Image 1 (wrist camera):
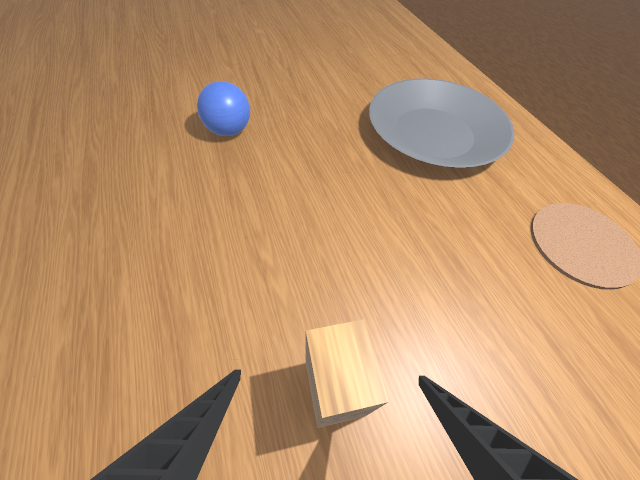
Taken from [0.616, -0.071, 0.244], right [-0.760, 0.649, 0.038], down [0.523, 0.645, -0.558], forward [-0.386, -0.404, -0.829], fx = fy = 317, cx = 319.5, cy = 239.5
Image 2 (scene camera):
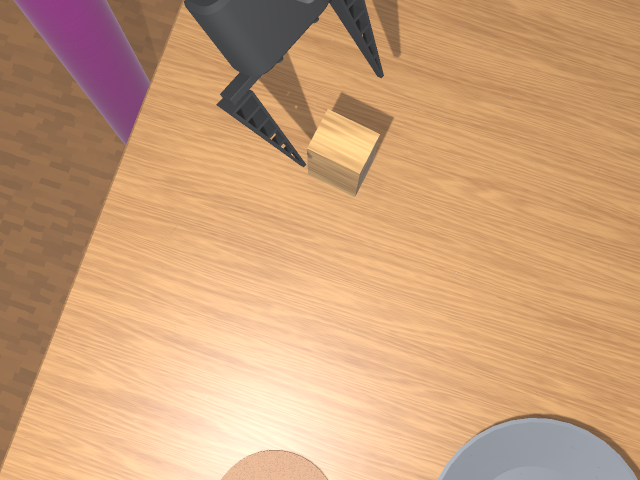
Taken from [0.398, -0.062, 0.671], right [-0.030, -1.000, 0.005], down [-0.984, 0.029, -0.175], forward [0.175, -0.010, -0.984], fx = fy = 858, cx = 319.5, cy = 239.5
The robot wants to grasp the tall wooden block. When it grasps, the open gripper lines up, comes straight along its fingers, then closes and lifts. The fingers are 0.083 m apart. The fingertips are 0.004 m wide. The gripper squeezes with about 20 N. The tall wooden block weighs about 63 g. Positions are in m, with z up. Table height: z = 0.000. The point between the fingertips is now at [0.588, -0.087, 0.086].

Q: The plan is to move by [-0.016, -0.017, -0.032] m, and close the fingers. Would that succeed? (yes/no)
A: yes

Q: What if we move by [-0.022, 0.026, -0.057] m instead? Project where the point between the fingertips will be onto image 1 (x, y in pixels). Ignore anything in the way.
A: [379, 405]

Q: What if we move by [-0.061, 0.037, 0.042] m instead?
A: [520, 324]
